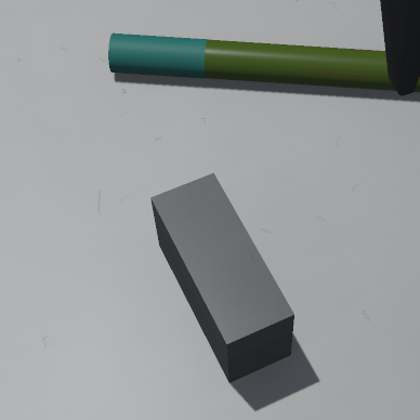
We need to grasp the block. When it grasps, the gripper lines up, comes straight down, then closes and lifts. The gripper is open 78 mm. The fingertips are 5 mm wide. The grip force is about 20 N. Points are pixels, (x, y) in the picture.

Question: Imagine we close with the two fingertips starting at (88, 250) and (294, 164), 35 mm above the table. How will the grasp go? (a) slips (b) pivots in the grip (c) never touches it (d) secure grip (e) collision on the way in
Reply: c
